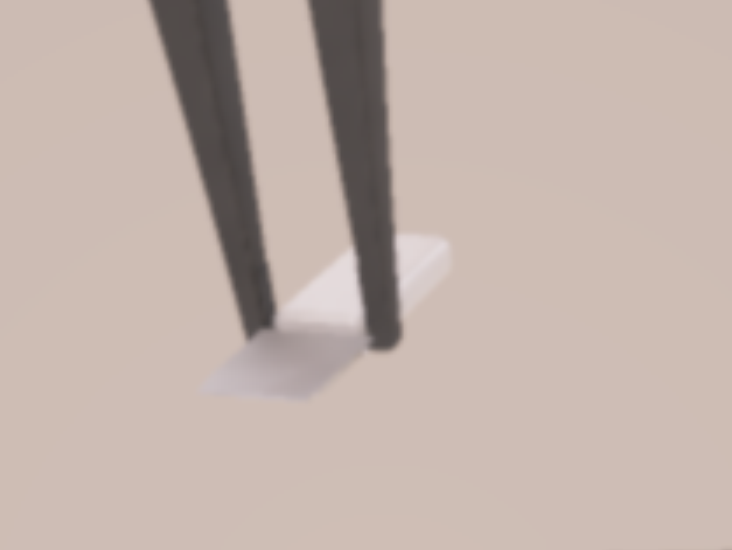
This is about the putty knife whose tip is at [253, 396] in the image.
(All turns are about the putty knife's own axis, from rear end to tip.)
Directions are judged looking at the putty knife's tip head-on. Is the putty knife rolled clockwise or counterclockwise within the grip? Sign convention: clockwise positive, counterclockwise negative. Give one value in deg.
5.6

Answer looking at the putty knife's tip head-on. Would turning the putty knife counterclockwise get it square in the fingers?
Yes
